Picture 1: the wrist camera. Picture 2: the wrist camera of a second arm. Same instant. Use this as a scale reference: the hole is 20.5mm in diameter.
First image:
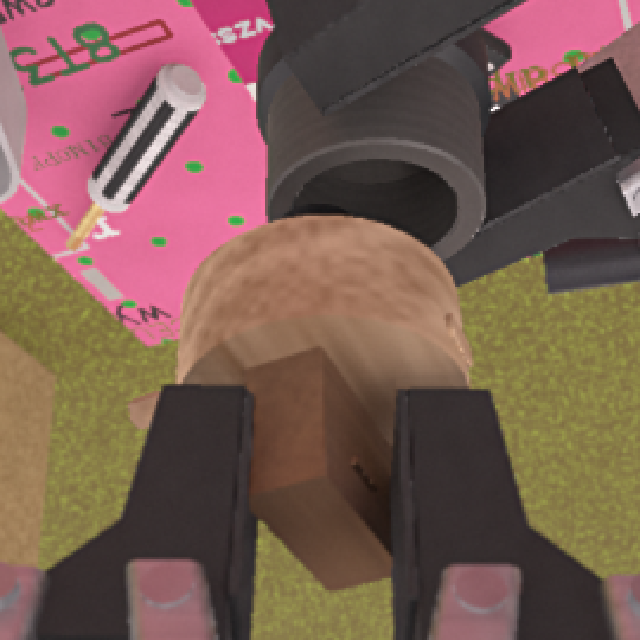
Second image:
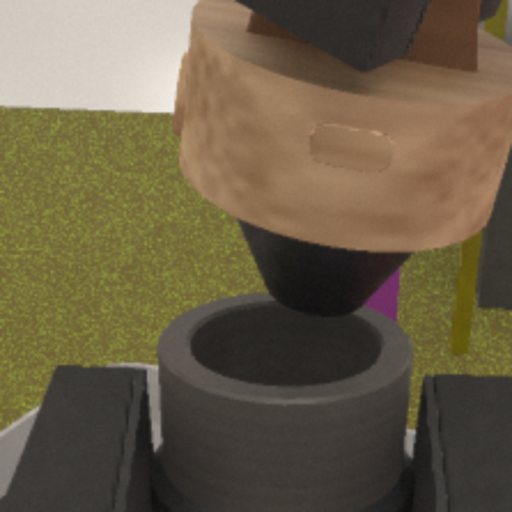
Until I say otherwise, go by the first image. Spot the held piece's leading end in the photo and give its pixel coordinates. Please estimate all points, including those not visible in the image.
(317, 237)
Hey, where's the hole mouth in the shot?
(375, 216)
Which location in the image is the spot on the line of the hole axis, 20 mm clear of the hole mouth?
(378, 356)
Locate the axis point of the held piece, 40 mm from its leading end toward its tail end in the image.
(326, 511)
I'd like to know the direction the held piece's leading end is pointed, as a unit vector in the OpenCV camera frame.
[-0.02, -0.85, 0.52]
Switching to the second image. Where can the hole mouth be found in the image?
(285, 340)
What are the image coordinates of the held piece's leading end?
(315, 291)
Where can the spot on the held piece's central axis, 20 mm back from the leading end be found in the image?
(348, 114)
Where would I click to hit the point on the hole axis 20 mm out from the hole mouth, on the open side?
(289, 153)
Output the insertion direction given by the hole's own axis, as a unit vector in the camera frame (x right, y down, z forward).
[-0.02, 0.84, 0.53]
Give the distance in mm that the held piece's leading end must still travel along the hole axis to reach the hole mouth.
3.0 mm
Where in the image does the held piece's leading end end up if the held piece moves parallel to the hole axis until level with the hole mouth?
(314, 316)
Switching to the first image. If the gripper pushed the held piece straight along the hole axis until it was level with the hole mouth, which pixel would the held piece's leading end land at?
(317, 216)
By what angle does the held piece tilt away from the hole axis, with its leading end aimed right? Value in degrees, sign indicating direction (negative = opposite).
-2
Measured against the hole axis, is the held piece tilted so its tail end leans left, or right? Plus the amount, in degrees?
Right, 2 degrees
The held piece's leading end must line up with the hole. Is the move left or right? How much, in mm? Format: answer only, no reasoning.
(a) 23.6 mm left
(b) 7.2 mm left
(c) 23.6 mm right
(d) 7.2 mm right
d
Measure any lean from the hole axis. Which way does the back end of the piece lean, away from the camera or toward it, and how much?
Toward the camera, 9 degrees.
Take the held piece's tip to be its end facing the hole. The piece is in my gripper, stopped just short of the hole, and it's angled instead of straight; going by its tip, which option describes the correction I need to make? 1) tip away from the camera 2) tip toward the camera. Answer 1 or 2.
2
